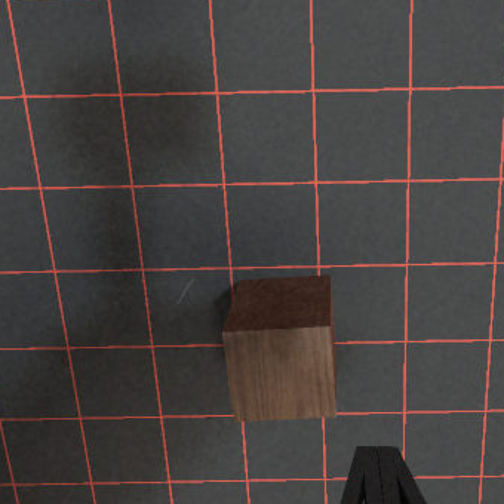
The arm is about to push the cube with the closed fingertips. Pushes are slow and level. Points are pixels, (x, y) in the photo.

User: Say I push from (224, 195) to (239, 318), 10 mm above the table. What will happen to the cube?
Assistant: It slides, and turns counterclockwise by about 20° (seen from above).
